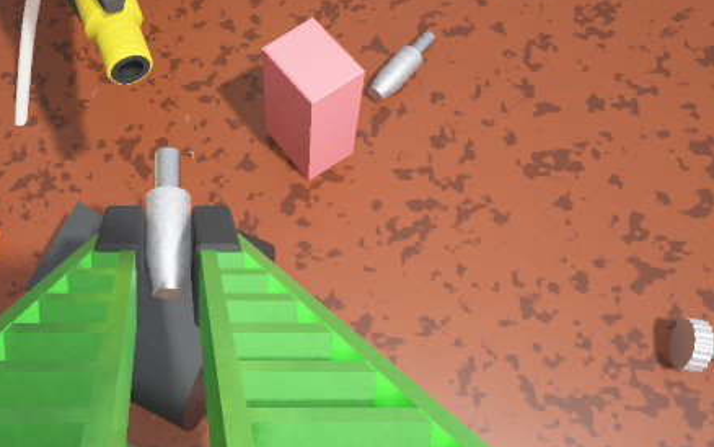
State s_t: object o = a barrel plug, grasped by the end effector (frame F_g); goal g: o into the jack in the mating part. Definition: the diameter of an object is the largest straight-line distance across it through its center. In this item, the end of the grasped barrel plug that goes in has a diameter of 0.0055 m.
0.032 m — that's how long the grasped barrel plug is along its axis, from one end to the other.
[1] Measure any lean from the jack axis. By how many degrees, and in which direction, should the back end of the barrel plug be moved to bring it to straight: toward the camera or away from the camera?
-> 4°, away from the camera
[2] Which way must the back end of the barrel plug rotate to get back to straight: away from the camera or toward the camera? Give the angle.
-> Away from the camera, 4°
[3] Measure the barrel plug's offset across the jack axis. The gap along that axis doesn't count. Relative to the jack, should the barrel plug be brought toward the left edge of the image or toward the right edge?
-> It should be brought toward the left edge.
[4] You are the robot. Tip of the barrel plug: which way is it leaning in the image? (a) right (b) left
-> a
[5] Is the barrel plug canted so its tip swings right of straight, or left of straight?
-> Right
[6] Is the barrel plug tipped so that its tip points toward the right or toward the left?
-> Its tip points toward the right.
